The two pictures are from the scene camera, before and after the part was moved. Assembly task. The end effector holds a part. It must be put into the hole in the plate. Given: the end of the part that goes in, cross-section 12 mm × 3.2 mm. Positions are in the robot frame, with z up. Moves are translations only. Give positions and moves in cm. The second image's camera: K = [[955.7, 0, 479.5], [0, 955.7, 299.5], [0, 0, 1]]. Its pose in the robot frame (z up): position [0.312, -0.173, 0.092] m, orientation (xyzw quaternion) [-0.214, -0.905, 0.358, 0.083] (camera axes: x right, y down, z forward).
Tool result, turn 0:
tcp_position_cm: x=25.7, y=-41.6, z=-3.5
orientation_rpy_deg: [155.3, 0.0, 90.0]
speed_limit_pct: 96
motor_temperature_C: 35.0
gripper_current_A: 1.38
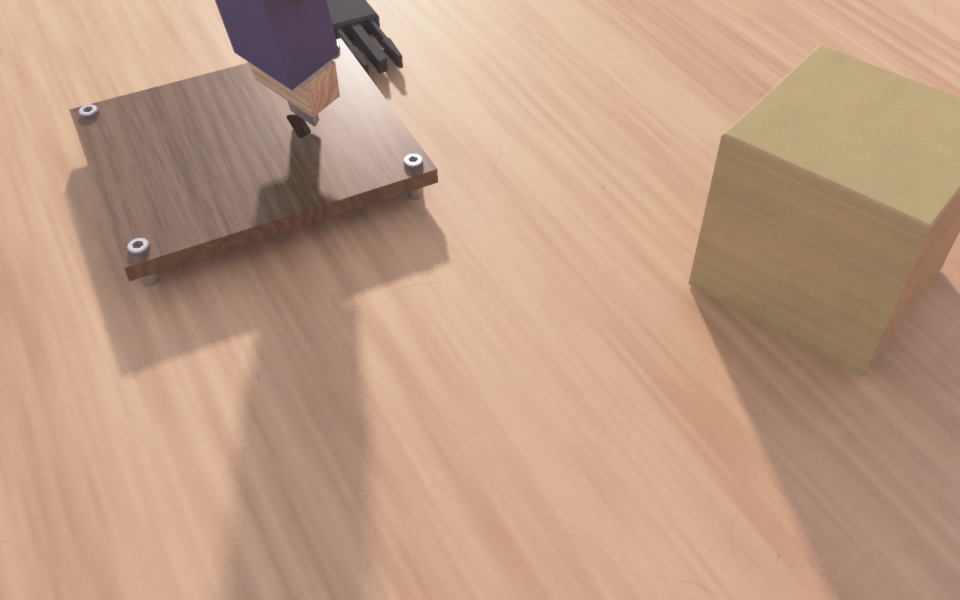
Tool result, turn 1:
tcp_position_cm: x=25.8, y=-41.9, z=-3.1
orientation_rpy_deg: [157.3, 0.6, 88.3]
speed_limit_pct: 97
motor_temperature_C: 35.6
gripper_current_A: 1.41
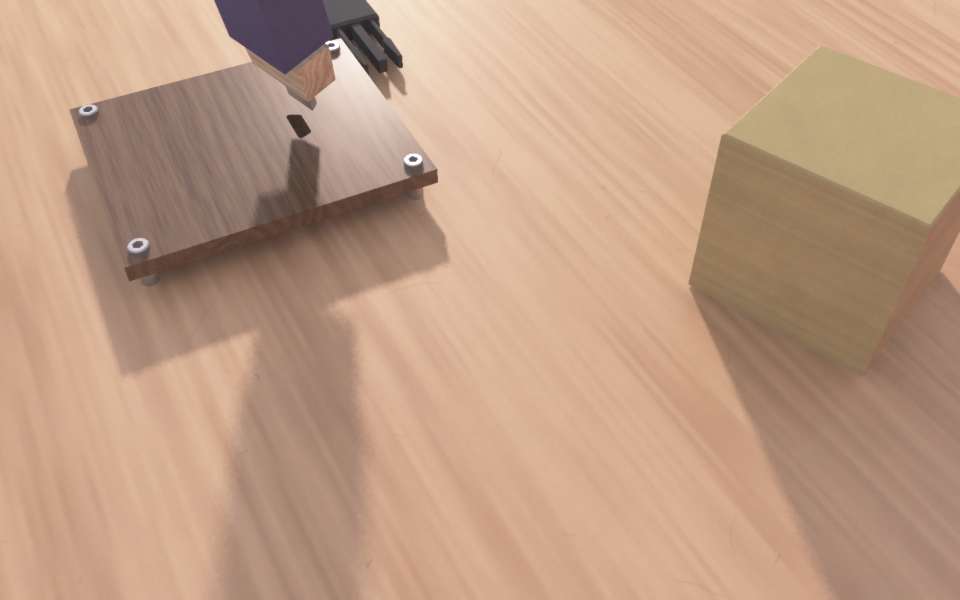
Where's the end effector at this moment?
x=25.8, y=-41.9, z=-3.1
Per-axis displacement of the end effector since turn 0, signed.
x=0.1, y=-0.3, z=0.4
